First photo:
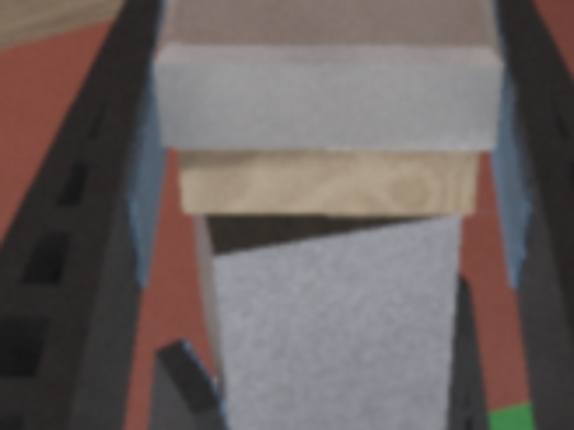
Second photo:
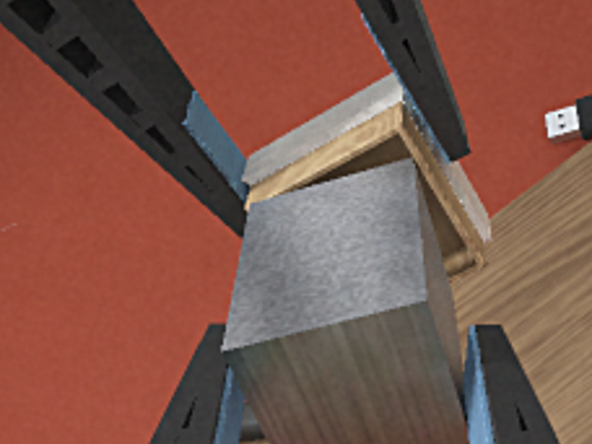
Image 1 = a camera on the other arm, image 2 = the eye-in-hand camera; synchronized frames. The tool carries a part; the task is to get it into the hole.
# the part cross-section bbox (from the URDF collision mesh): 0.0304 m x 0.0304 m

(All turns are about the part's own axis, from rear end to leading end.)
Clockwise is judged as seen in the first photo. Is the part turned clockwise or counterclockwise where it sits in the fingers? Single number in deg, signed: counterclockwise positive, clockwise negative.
-17

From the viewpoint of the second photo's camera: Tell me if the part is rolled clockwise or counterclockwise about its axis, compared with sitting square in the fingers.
Counterclockwise

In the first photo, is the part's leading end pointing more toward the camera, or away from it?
Toward

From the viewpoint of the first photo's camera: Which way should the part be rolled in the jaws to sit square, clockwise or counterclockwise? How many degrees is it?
Counterclockwise, 17°

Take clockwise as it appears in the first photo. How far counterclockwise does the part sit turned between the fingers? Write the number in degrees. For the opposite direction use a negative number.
-17
